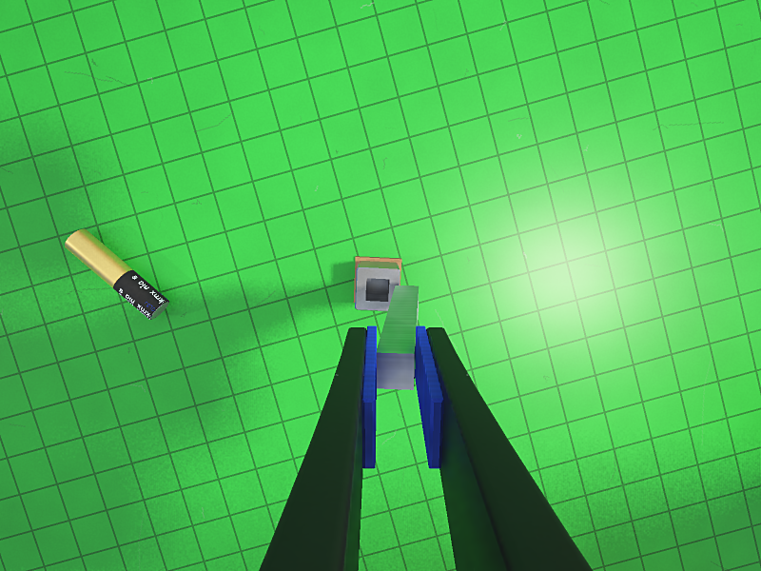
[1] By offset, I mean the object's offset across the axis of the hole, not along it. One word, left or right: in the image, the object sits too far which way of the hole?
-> right
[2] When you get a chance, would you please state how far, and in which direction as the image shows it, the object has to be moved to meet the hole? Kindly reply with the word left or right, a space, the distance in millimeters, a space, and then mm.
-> left 10.5 mm
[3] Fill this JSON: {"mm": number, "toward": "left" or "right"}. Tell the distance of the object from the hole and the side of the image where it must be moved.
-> {"mm": 10.5, "toward": "left"}
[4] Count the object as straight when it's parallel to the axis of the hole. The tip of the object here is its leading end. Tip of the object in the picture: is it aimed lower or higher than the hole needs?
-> higher
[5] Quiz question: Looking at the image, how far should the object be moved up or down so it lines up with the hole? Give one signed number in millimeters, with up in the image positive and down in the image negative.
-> +0.9 mm
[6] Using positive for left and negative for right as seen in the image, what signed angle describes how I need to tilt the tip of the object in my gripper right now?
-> 5.5°
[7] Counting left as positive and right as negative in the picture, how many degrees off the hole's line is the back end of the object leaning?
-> 5.5°
